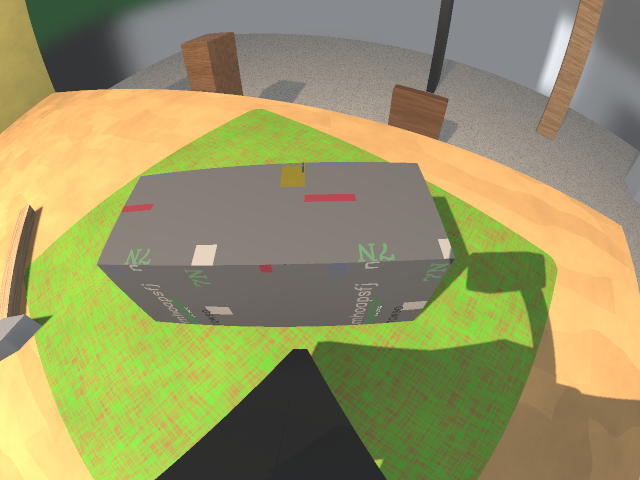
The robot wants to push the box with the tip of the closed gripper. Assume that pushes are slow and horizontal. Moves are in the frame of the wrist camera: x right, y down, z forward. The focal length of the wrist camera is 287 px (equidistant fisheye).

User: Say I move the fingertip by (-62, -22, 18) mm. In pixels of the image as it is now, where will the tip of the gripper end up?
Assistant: (194, 305)

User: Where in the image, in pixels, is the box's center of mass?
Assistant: (272, 249)

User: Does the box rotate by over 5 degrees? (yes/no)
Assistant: yes
